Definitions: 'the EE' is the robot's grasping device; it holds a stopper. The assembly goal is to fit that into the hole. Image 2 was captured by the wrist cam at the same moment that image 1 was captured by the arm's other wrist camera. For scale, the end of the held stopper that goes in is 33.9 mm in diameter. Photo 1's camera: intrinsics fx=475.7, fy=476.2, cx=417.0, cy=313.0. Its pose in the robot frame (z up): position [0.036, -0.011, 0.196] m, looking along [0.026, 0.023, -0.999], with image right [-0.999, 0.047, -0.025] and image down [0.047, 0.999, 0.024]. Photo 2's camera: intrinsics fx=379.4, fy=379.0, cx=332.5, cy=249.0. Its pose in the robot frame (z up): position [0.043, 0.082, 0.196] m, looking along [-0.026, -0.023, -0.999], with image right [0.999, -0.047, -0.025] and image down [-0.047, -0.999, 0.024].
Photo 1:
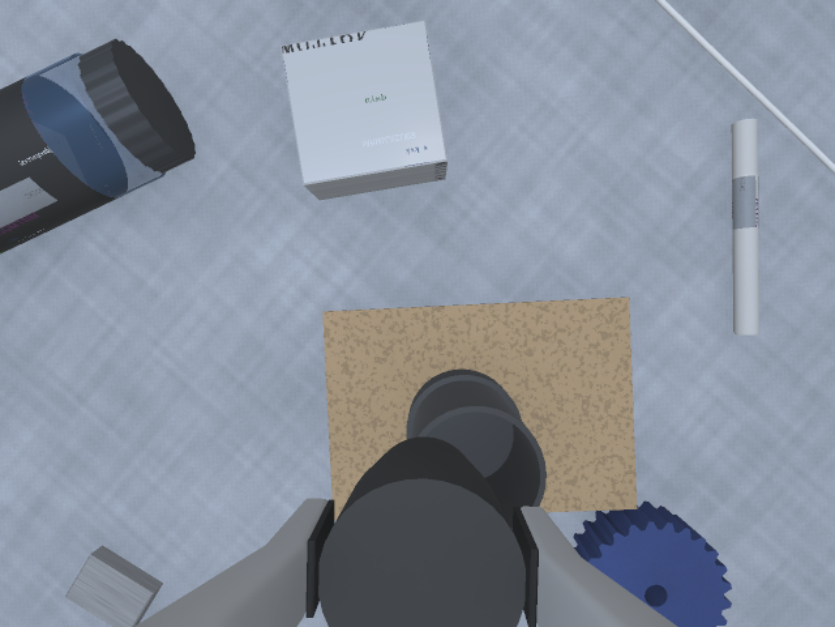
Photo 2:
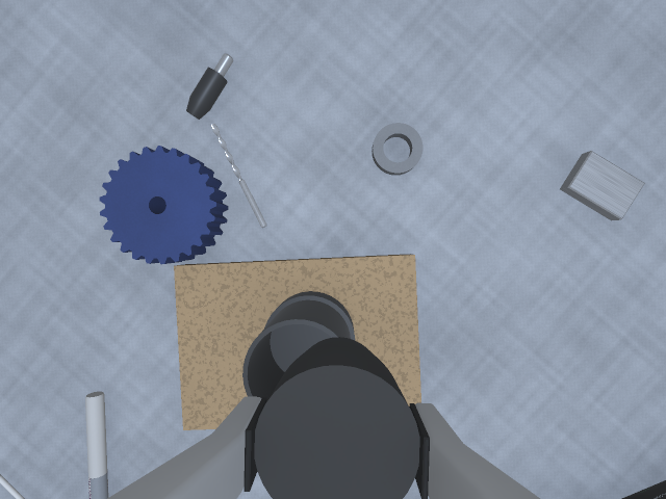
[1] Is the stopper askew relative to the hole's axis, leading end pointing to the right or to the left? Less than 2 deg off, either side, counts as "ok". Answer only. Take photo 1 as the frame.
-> ok

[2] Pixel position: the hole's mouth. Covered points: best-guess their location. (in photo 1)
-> [476, 475]

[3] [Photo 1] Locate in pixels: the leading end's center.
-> [424, 489]

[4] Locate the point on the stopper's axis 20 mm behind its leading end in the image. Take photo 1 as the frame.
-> [423, 525]

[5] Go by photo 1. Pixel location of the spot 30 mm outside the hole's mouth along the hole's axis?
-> [490, 528]

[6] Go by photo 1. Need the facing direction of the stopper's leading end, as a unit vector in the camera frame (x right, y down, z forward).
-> [0.03, -0.02, 1.00]

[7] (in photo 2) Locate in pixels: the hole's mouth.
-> [297, 374]

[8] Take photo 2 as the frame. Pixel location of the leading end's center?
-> [338, 378]

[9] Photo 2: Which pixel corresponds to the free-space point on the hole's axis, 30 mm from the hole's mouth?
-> [284, 415]

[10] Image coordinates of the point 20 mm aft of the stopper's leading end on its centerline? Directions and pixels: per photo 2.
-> [337, 405]

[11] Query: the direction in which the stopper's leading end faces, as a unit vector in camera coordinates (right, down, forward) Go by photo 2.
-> [0.03, -0.02, 1.00]

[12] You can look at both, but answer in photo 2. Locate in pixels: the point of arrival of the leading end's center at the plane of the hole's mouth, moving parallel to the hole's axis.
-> [338, 371]

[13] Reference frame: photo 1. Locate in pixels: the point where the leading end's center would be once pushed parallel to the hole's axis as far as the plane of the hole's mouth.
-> [424, 479]
